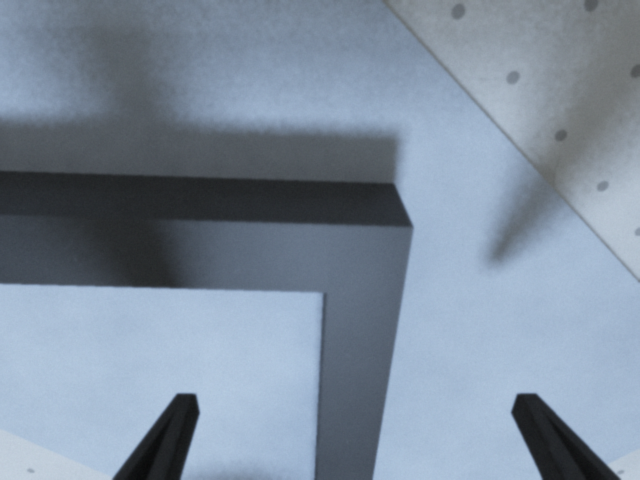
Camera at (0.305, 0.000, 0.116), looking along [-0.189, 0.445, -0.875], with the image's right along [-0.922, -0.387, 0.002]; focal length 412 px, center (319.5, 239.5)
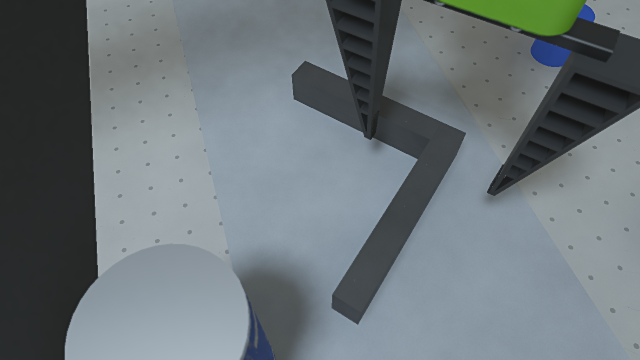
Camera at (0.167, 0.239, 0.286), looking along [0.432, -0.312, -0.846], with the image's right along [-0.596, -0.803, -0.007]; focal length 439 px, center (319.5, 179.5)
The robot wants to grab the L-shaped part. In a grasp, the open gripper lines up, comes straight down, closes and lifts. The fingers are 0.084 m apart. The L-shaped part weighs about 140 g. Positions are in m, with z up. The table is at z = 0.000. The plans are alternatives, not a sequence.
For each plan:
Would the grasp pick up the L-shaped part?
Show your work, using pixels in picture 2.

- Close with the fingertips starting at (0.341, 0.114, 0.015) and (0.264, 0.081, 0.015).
Open fingertips: (318, 133) and (416, 179)
Their height above the table: 0.015 m
Way in: a finger hits the L-shaped part at (418, 173).
Answer: No

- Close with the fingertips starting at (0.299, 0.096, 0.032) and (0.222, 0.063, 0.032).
Open fingertips: (372, 143) and (484, 194)
Their height above the table: 0.032 m
Way in: clear.
Between the pads: nothing. They close 0.003 m short of it.
Answer: No

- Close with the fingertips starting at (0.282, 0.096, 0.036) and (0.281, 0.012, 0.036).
Open fingertips: (388, 155) and (473, 101)
Their height above the table: 0.036 m
Way in: clear.
Between the pads: nothing. They close 0.007 m short of it.
Answer: No

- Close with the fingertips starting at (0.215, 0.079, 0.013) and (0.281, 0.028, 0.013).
Open fingertips: (468, 226) and (451, 130)
Their height above the table: 0.013 m
Way in: clear.
The fingers overlap it by 0.015 m from their tips.
They only catch its edge, so the first finger pushes it aside.
Answer: No

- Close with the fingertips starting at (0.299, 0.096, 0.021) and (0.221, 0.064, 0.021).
Open fingertips: (371, 153) and (480, 203)
Their height above the table: 0.021 m
Way in: clear.
The fingers overlap it by 0.008 m from their tips.
Width at the pads: 0.019 m
Once gripped, the pads press on it head-on.
Weight: about 140 g
Center of mass: (383, 164), 0.030 m horizontally from the middle of where it's gripped
The pads can hold that.
Answer: Yes

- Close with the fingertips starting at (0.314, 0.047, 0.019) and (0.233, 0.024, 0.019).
Open fingertips: (405, 112) and (503, 165)
Their height above the table: 0.019 m
Way in: a finger hits the L-shaped part at (405, 106).
Answer: No
